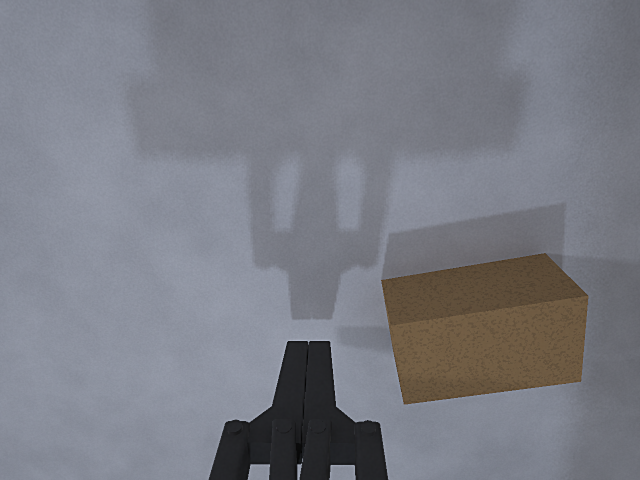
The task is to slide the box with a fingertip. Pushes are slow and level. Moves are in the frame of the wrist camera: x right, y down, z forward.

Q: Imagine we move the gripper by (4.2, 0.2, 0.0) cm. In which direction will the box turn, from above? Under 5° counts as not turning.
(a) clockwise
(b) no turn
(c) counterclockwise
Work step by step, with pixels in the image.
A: The push goes from (308, 350) to (414, 354).
In the image, it goes mostly right.
The center of mass is at (475, 327).
The push's line passes below the center of mass.
Pushing right, below the center of mass, turns it counterclockwise.
Answer: c

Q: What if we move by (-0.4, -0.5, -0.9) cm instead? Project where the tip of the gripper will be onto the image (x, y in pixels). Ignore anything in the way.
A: (298, 345)

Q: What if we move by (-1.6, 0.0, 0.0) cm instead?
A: (268, 350)

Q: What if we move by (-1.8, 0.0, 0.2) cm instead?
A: (264, 349)
